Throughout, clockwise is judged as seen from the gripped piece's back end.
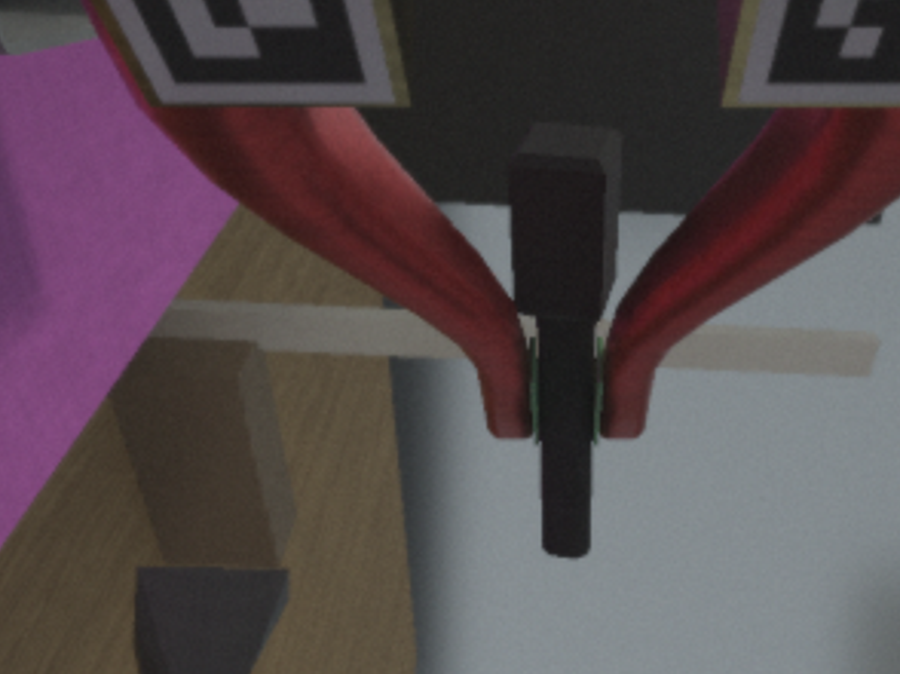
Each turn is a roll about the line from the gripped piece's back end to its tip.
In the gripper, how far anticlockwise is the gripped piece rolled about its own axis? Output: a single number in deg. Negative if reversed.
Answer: -12
